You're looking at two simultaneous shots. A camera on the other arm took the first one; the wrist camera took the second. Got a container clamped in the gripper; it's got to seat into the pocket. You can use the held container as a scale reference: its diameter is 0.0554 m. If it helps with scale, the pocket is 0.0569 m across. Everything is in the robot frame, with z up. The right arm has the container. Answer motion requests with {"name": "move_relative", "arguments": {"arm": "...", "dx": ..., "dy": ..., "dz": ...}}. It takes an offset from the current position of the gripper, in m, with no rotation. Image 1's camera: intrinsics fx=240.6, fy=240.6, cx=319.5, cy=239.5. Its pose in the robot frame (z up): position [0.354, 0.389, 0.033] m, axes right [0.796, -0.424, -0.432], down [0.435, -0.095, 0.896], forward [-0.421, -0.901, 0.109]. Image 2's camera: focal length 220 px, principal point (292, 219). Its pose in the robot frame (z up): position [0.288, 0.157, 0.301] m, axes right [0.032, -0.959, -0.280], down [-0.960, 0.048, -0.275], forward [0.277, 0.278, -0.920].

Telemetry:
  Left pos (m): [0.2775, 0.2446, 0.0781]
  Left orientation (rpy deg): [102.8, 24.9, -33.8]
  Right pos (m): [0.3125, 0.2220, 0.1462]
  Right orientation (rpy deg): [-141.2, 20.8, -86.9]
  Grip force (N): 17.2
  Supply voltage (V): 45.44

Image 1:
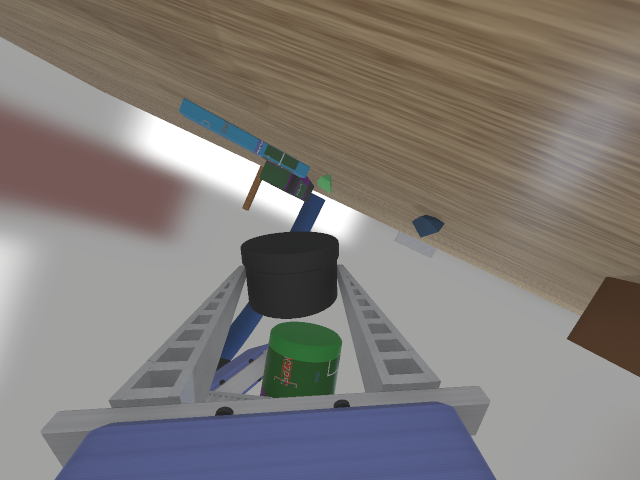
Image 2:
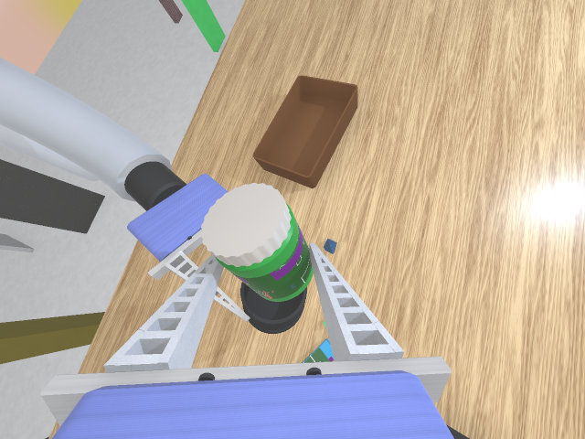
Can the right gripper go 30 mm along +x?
{"name": "move_relative", "arguments": {"arm": "right", "dx": 0.0300, "dy": 0.0000, "dz": 0.0000}}
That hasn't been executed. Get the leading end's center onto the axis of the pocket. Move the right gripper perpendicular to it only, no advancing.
{"name": "move_relative", "arguments": {"arm": "right", "dx": -0.0049, "dy": 0.0056, "dz": 0.0040}}
